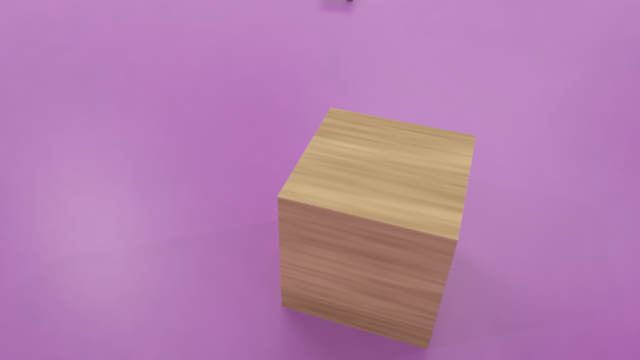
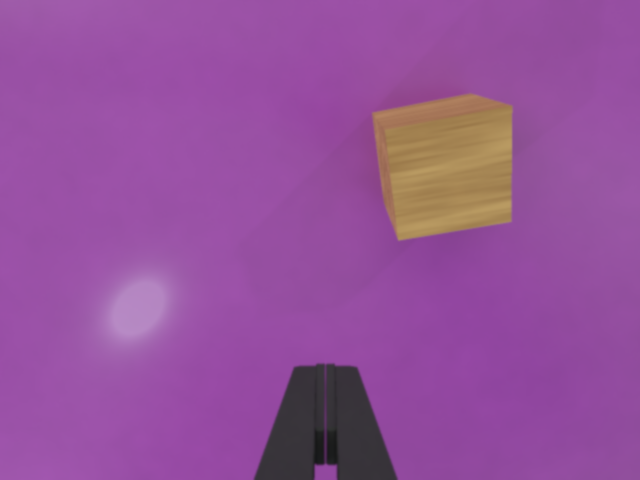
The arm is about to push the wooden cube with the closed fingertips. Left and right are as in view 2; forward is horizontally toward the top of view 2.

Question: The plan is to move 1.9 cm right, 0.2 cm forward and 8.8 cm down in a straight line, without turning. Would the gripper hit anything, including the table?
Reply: No
